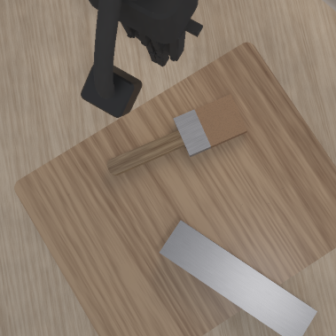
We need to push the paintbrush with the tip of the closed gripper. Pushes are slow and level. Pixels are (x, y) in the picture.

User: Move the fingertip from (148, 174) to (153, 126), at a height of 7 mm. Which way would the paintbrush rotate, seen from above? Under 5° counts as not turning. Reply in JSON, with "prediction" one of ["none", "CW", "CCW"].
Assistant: {"prediction": "CW"}
